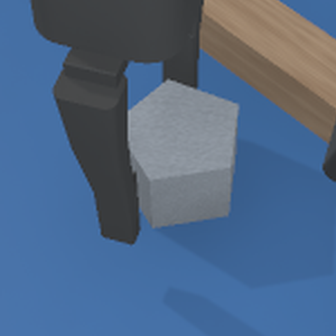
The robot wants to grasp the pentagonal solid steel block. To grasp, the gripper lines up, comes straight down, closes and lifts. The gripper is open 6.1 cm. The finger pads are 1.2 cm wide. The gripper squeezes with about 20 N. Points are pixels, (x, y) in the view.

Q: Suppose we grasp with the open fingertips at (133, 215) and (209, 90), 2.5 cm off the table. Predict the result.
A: It's held firmly, and lifts cleanly.
